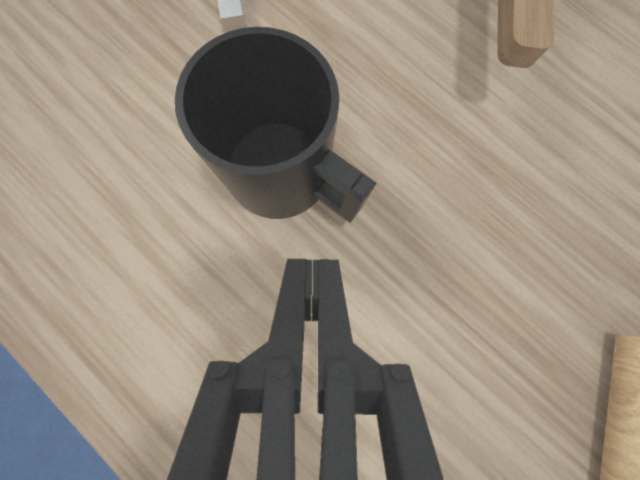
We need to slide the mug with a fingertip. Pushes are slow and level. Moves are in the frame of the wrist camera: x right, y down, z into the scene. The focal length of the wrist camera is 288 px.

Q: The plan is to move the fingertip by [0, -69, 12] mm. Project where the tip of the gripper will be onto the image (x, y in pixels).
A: [313, 114]

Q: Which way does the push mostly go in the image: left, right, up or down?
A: up

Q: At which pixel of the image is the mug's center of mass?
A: [280, 152]

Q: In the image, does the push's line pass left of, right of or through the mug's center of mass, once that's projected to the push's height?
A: Right of it

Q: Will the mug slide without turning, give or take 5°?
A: No

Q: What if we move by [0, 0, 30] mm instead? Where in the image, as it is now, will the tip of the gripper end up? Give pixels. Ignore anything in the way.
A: [314, 264]

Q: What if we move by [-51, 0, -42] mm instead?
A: [111, 288]

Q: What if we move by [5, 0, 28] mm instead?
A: [324, 264]

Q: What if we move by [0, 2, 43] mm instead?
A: [314, 265]

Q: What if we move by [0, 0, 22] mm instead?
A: [313, 265]

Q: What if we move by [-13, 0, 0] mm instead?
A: [281, 270]

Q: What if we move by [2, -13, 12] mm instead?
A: [317, 239]
